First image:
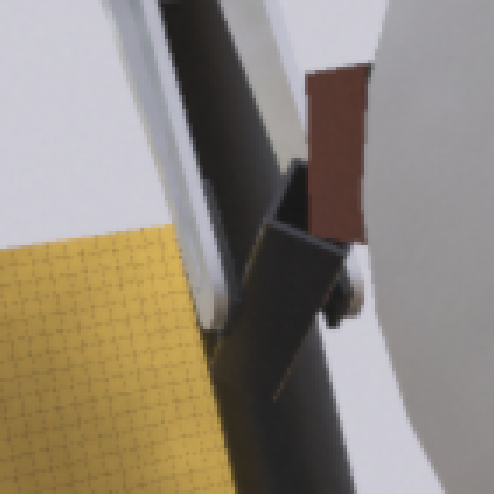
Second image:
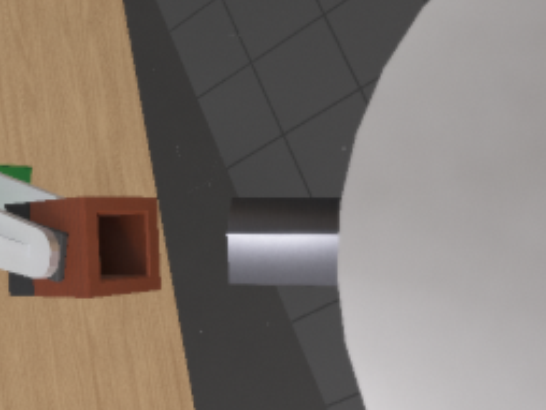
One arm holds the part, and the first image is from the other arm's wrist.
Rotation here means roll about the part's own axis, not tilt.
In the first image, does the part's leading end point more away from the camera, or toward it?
Toward
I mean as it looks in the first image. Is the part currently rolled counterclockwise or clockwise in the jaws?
Clockwise
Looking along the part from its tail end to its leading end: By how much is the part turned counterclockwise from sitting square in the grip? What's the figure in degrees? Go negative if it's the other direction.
33
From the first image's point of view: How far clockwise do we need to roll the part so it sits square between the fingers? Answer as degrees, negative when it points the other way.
-33
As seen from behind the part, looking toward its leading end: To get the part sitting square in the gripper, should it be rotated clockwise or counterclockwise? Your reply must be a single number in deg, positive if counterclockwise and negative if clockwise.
-33
